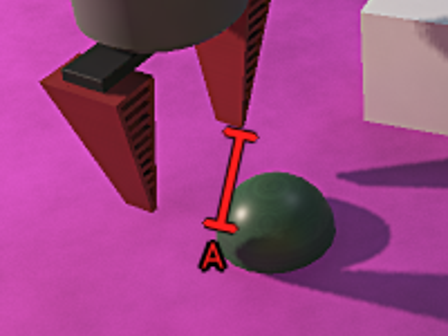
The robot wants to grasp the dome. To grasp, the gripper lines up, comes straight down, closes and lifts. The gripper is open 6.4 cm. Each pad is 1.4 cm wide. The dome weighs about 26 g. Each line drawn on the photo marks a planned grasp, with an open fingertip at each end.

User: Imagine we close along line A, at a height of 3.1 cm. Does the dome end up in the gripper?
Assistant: No
